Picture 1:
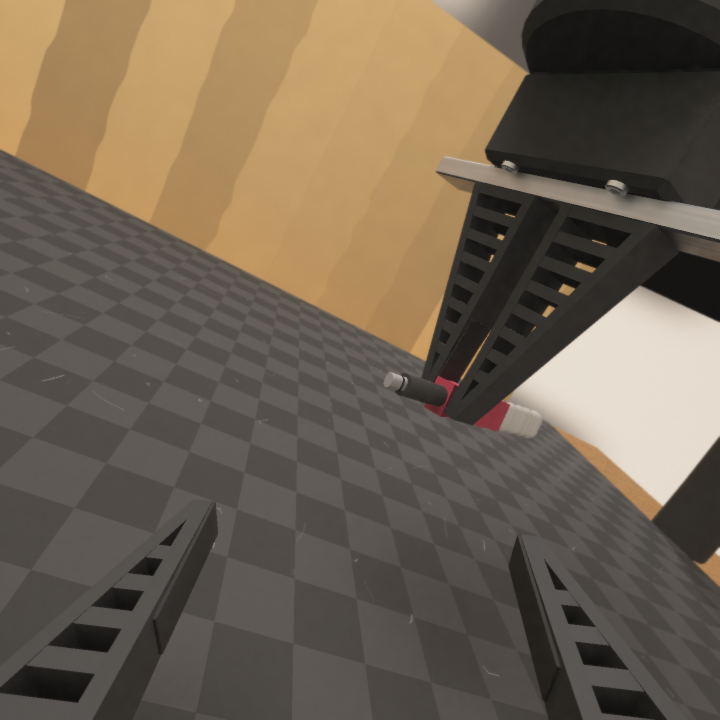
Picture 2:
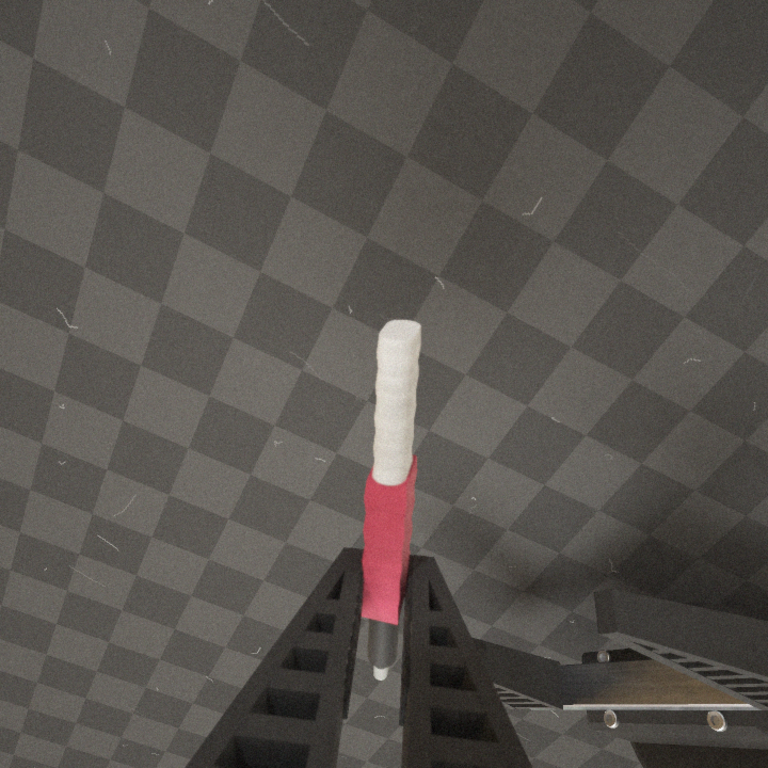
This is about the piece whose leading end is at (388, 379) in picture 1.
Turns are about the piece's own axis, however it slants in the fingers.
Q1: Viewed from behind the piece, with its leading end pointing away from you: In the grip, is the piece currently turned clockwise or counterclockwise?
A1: clockwise
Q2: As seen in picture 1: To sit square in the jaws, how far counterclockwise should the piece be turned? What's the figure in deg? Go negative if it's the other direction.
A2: -9
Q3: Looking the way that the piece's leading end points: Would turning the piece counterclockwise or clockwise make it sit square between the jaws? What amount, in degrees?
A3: counterclockwise, 9°
